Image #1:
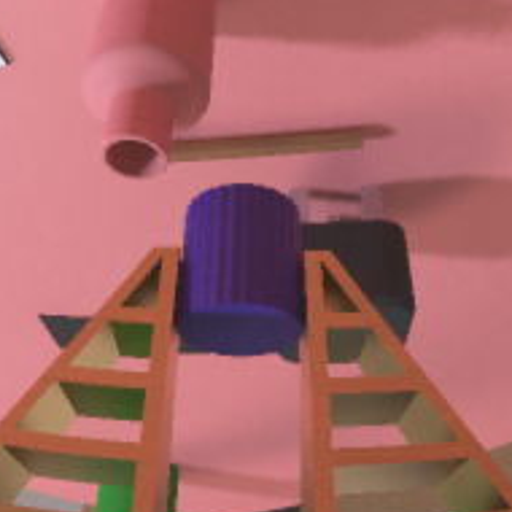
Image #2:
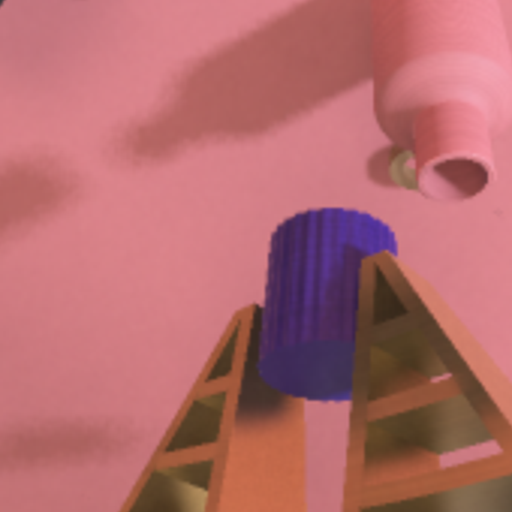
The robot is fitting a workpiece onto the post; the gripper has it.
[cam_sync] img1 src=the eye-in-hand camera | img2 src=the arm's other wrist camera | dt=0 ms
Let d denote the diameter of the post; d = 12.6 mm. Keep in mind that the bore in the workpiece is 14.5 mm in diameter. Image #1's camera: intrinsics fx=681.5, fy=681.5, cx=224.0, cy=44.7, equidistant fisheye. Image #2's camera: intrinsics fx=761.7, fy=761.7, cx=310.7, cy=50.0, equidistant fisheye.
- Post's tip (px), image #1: (133, 159)
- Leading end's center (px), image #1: (242, 217)
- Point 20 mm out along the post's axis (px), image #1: (117, 254)
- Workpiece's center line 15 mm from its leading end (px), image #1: (240, 291)
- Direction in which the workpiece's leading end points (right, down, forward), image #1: [0.04, -0.65, 0.76]
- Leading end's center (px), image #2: (333, 246)
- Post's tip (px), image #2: (456, 180)
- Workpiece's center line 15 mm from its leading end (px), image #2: (331, 328)
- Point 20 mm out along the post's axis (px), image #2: (467, 286)
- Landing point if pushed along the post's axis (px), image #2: (334, 209)
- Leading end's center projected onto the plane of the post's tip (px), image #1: (243, 183)
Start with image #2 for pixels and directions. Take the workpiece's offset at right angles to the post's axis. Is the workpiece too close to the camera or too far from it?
Too far
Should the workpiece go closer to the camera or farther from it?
Closer
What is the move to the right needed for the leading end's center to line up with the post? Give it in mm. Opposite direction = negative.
19.7
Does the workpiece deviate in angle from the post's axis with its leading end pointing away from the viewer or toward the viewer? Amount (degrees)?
0.0 deg
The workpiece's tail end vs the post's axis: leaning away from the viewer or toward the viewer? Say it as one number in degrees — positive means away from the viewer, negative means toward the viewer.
0.0
